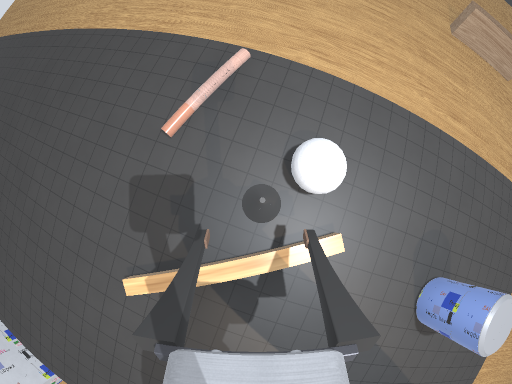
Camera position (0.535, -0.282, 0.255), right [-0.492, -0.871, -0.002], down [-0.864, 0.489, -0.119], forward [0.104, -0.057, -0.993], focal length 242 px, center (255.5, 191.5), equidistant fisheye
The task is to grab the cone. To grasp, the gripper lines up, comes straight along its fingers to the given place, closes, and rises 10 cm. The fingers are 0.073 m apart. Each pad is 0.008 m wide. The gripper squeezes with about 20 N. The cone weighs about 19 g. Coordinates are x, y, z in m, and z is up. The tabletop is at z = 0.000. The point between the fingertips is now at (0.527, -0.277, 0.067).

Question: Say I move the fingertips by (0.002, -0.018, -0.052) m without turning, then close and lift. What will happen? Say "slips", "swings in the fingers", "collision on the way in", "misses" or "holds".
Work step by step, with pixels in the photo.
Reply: Open fingertips: (234, 219) and (307, 219)
Their height above the table: 0.015 m
Way in: clear.
Between the pads: nothing. They close 0.001 m short of it.
Answer: misses
